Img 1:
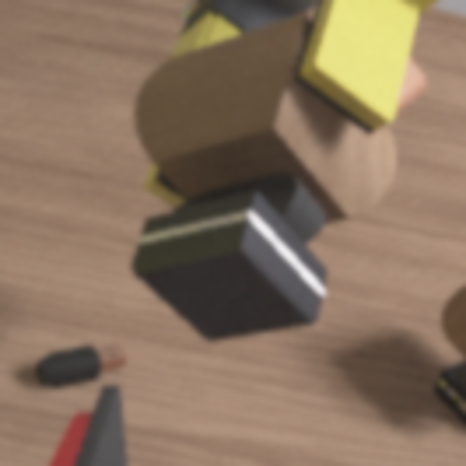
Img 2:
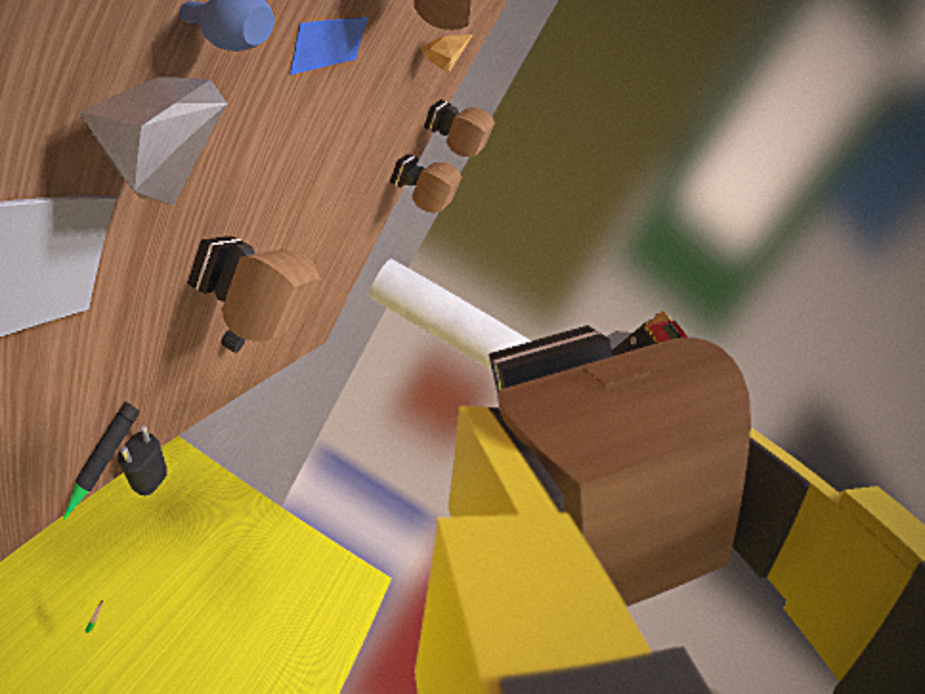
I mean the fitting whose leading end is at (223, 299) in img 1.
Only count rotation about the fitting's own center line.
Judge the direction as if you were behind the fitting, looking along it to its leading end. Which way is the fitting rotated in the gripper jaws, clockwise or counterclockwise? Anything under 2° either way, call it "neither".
counterclockwise
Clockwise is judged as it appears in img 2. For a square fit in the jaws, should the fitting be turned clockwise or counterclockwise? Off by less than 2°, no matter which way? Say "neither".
clockwise
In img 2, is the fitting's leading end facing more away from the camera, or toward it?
away
